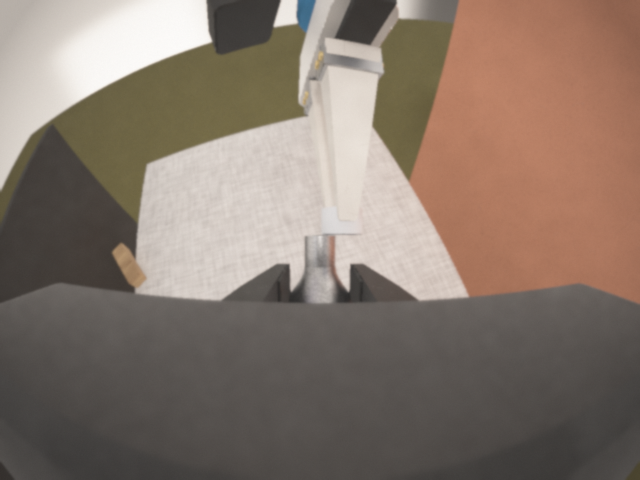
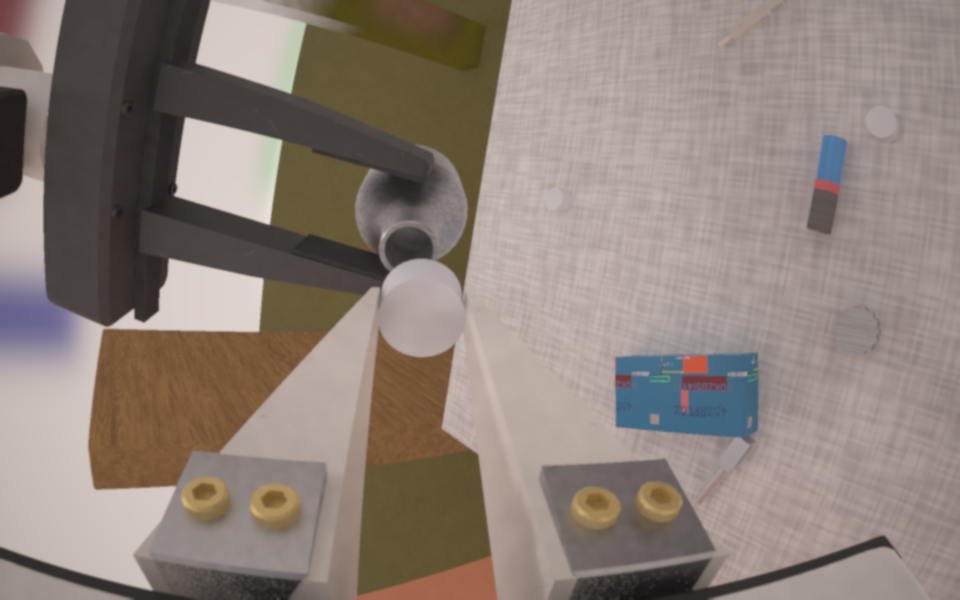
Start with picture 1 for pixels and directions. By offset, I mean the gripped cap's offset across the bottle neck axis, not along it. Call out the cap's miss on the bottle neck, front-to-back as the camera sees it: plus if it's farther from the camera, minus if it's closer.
+7.1 mm
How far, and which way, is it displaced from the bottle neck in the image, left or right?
11.5 mm right
